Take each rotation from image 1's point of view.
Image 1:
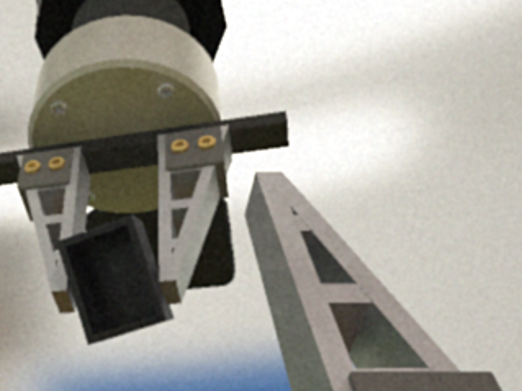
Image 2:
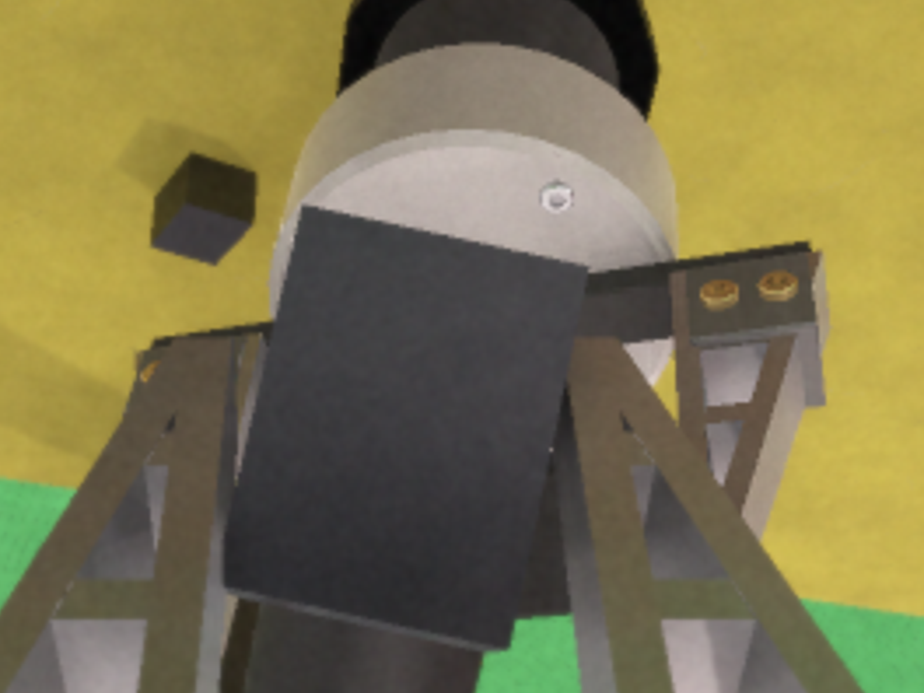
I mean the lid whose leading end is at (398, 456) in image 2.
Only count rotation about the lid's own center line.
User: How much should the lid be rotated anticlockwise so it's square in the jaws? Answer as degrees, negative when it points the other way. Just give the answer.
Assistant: -12.6
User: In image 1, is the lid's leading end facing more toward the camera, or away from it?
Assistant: Toward
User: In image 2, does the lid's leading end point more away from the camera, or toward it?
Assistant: Away
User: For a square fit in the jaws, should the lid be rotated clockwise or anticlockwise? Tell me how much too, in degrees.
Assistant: Clockwise, 12.6°
